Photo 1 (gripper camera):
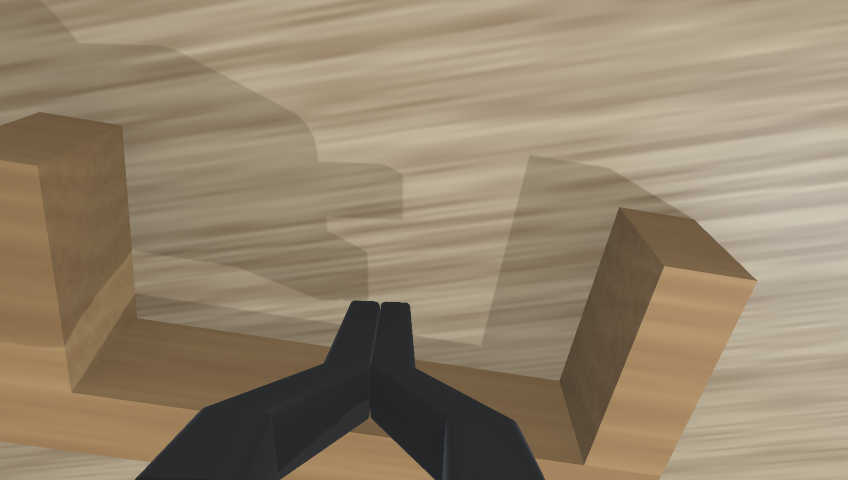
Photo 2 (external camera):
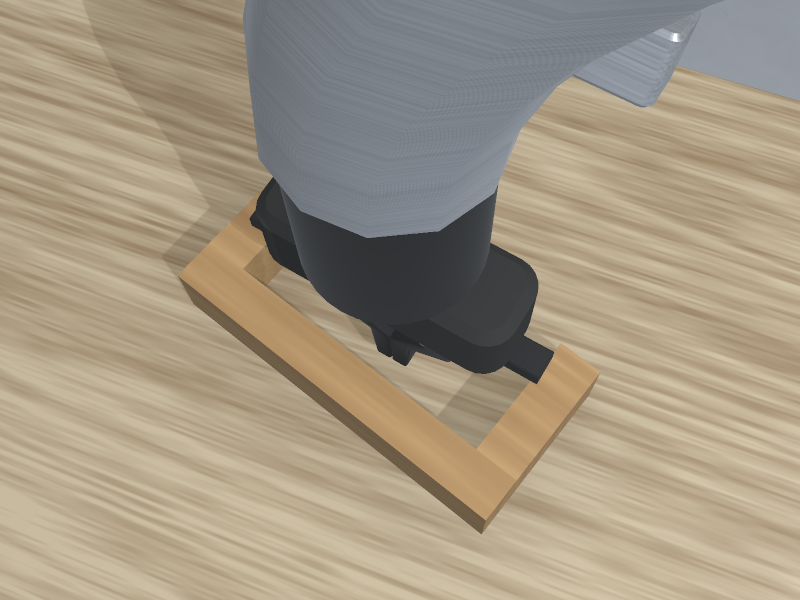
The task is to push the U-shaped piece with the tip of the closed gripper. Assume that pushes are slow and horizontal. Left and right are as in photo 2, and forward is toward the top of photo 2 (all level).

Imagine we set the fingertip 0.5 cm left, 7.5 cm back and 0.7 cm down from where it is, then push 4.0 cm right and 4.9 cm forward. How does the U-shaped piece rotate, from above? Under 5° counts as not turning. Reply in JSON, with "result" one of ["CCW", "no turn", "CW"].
{"result": "CCW"}
